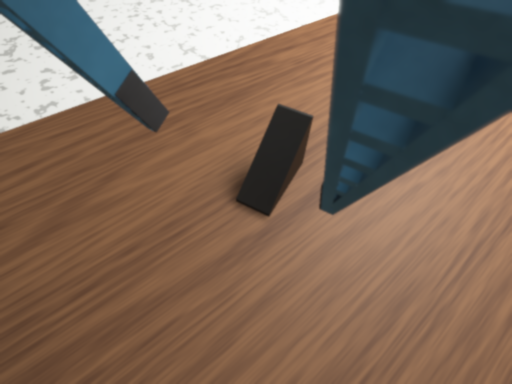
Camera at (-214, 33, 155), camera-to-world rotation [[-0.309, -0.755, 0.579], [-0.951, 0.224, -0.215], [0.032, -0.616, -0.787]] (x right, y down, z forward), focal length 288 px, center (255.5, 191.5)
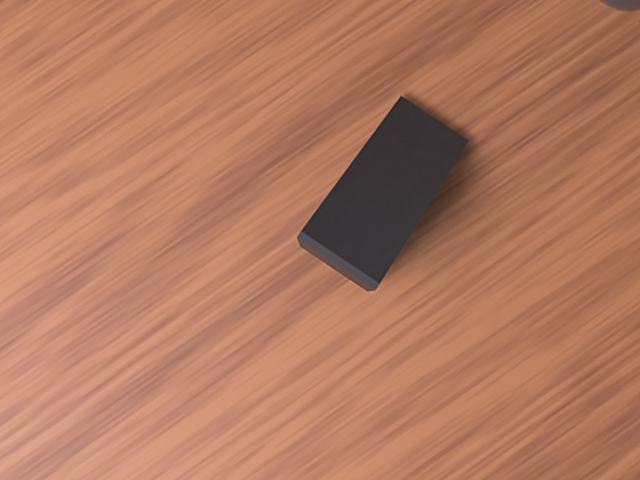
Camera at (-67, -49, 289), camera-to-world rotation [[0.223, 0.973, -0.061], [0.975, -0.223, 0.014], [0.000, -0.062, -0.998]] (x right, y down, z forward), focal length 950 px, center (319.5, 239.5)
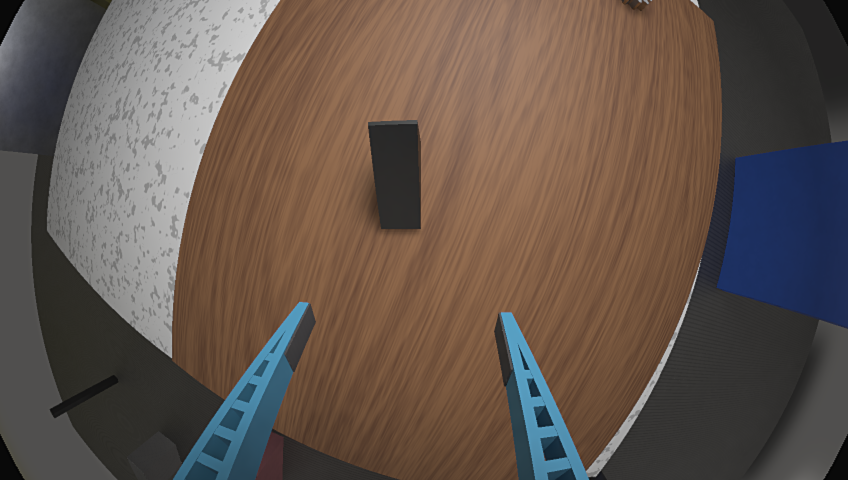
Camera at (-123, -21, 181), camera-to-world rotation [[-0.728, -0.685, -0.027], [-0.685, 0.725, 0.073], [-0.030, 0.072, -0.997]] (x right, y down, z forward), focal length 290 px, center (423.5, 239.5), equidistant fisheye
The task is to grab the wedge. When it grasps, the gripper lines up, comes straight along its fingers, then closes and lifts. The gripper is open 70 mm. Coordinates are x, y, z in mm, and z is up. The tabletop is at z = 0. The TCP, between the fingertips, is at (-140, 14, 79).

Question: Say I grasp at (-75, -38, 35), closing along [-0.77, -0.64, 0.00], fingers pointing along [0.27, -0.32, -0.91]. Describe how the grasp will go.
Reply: It's held firmly, and lifts cleanly.
